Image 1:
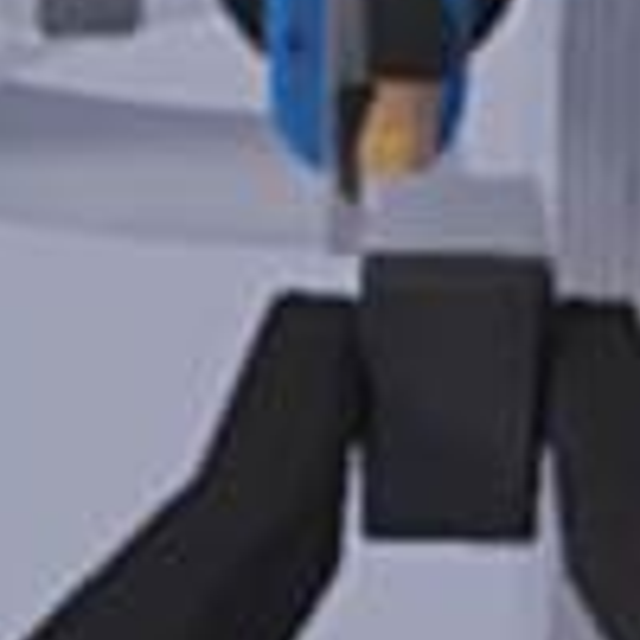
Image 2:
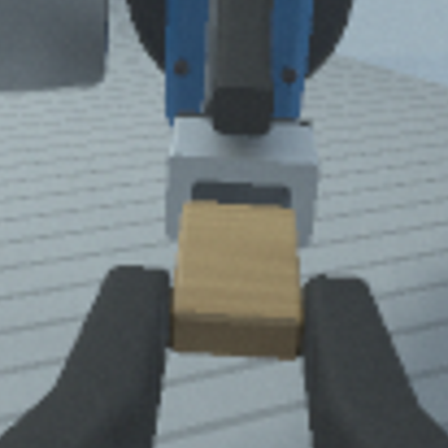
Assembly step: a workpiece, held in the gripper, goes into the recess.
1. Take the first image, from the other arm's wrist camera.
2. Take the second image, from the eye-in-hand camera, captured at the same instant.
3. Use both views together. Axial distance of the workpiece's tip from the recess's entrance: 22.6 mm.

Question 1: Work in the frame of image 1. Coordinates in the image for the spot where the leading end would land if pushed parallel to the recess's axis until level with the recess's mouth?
(381, 293)

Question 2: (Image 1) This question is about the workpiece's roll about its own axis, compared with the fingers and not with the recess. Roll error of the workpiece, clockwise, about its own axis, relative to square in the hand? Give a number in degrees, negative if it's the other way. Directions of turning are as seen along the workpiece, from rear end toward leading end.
1

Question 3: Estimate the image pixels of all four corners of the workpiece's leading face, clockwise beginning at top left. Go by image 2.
(187, 203), (290, 210), (287, 239), (186, 232)

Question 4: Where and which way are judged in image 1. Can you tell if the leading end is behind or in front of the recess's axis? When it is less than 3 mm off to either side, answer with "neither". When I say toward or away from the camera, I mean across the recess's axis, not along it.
neither

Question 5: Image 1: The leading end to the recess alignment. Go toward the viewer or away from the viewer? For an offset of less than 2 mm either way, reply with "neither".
neither

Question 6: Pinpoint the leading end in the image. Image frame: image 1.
(389, 212)

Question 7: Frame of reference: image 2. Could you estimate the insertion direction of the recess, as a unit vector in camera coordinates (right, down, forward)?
[0.02, -0.55, 0.83]

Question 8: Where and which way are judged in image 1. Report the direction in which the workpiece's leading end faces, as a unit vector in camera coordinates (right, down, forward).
[-0.06, 0.47, -0.88]

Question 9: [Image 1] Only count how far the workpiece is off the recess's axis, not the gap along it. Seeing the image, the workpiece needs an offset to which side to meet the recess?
The right

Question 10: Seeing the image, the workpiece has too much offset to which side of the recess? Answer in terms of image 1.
The left

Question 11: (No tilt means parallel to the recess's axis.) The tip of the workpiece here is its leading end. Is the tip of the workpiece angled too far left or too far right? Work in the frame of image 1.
Too far left

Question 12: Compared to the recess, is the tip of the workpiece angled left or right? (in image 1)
Left.

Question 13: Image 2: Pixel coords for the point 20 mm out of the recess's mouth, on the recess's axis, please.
(240, 254)

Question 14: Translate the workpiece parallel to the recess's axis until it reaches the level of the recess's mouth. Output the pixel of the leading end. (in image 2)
(238, 165)

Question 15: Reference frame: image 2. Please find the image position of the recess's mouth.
(240, 202)

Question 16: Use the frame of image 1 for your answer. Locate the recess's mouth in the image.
(451, 303)

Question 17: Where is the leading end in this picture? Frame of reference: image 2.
(238, 221)

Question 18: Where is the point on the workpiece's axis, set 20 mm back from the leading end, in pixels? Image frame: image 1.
(404, 157)

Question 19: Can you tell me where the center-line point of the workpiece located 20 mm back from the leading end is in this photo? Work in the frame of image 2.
(236, 293)

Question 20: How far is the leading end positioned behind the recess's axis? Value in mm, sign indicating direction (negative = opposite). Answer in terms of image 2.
-7

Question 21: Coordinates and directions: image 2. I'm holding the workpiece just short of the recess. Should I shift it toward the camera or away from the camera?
I should shift it away from the camera.
